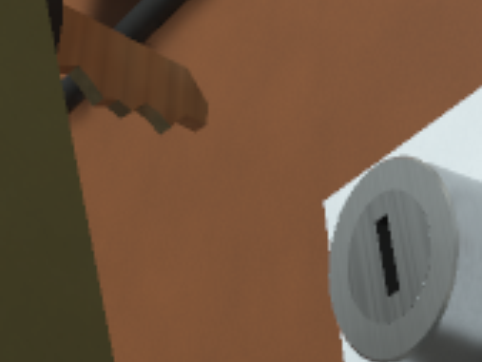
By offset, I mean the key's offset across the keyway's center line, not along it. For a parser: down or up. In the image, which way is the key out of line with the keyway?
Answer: up

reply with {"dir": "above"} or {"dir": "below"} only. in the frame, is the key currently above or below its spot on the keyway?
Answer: {"dir": "above"}

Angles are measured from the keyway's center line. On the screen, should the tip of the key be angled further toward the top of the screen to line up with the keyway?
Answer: Yes

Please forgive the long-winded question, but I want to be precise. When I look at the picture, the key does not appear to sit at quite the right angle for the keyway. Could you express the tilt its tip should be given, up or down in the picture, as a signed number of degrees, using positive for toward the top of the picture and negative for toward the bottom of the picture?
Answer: +6°

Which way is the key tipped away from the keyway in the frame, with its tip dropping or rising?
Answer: dropping
